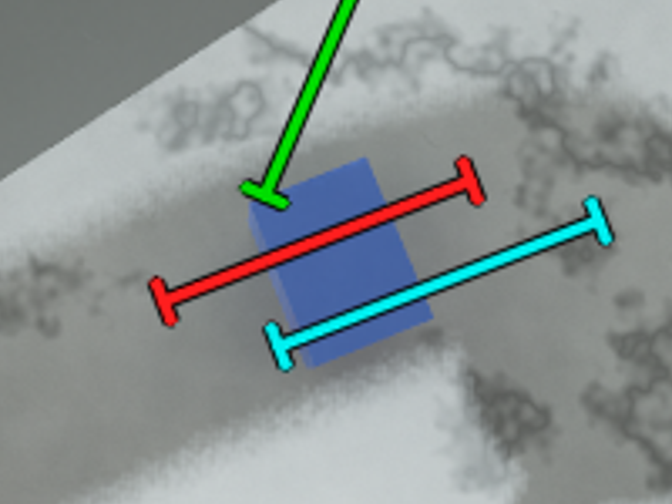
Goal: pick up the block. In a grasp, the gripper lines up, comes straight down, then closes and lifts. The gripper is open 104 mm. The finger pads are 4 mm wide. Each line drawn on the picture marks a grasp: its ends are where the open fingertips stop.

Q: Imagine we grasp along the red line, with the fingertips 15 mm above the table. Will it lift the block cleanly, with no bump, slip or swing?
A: Yes
